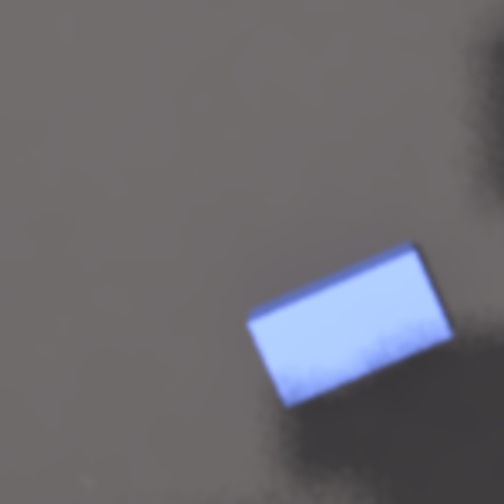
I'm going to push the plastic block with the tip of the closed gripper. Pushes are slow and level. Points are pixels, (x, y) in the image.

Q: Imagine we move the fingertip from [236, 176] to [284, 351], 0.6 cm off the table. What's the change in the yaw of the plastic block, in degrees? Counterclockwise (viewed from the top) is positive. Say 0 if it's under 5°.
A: 44
